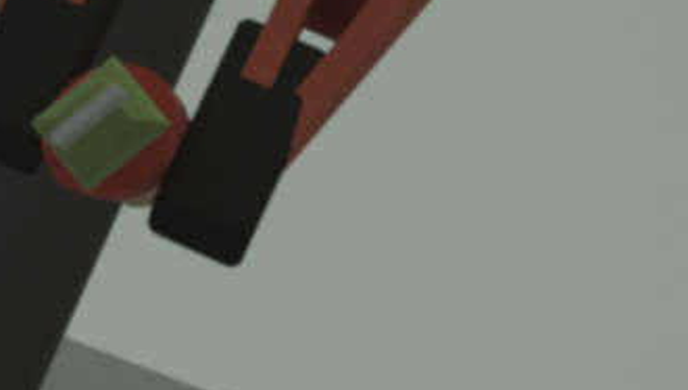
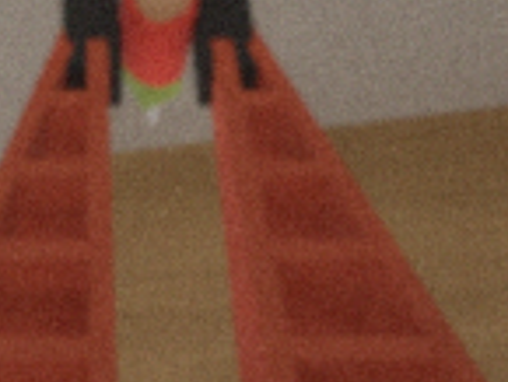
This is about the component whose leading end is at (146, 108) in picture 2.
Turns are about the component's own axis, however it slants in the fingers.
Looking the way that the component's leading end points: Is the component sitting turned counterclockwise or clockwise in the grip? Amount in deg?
counterclockwise, 27 degrees
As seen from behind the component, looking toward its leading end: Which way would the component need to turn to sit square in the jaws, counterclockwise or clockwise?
clockwise
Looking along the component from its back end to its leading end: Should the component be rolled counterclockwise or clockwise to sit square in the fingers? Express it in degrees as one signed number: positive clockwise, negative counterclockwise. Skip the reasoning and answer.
+27
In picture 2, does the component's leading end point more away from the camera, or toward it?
away
